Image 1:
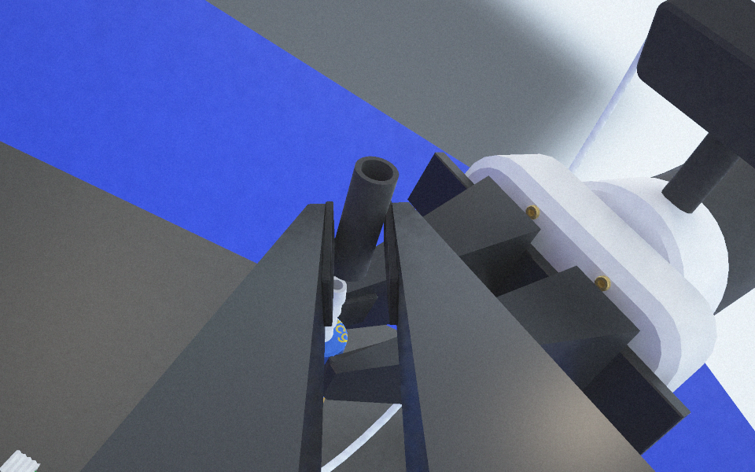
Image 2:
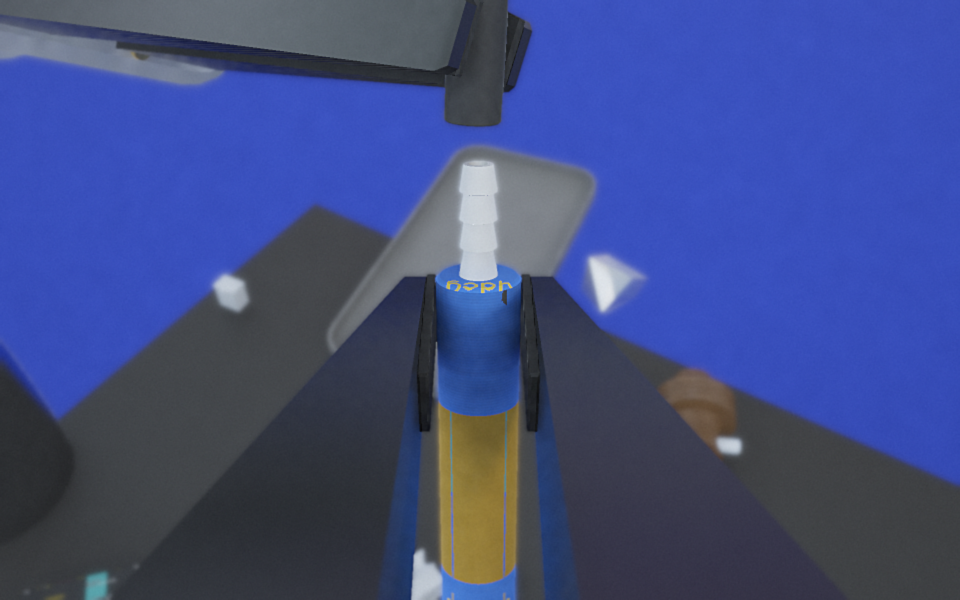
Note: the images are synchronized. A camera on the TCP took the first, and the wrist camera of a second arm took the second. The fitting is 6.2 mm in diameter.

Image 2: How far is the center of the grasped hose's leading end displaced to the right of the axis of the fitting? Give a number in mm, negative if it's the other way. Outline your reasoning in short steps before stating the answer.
Leading end at (472, 122), fitting at (478, 163)
Gap along the axis ≈ 6.5 mm
Pushed straight on, it lands at (472, 164)
Its miss has a component of 5.9 px left
Scale that way ≈ 6.47 px/mm
Offset = 5.9 / 6.47 = 0.9 mm
Answer: -0.9

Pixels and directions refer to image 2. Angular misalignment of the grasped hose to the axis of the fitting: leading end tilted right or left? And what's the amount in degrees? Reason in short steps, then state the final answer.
Leading end at (472, 122)
10 mm back along its center line: (475, 54)
If it were straight, that would be at (472, 53)
The difference has a component of 3.3 px right
At about 6.79 px/mm, that's 3.3 / 6.79 = 0.5 mm
Its rear end leans asin(0.5 / 10) = 3° that way, so its leading end points left
Answer: 3 deg left

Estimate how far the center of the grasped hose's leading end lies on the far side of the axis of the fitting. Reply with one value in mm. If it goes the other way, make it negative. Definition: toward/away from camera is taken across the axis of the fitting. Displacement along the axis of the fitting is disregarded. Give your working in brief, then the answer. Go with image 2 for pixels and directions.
Image 2: leading end at (472, 122), fitting at (478, 163)
Image 1: leading end at (347, 268), fitting at (336, 284)
Let g be the gap along the axis, d the offset away from image 2's camera, and s the offset to the right in image 2
s ≈ -0.9 mm
In image 2 it looks 6.2 mm out along the axis: 0.98 g + 0.21 d = 6.2
In image 1 it looks 1.2 mm across the axis (right is positive): -0.69 d - 0.72 s = 1.2
Solving: g = 6.5 mm, d = -0.8 mm
Answer: -0.8
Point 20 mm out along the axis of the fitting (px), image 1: (357, 223)
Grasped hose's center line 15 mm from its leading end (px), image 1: (362, 217)
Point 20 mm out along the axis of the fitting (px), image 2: (478, 28)
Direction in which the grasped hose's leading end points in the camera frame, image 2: [-0.05, 0.93, 0.37]
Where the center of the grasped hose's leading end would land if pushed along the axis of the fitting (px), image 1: (341, 286)
